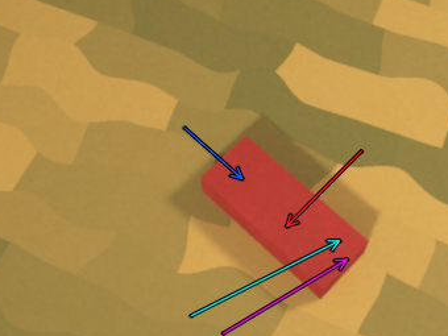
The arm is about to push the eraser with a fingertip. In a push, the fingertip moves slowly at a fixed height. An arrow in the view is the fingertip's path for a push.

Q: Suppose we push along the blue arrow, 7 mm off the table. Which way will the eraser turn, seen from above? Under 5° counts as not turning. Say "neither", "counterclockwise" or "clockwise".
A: neither
